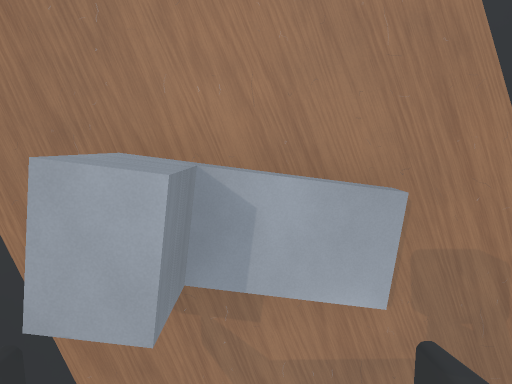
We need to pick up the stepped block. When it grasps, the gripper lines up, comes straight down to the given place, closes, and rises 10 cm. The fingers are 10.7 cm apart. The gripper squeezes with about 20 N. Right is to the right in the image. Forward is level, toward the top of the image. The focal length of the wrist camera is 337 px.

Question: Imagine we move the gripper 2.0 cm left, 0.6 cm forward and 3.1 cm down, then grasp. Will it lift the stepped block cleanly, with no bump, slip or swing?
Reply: Yes

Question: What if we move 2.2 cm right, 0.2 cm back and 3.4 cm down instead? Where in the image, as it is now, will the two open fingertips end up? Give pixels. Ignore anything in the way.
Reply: [145, 314] and [431, 311]

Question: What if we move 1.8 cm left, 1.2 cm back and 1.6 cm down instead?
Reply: [6, 370] and [334, 366]
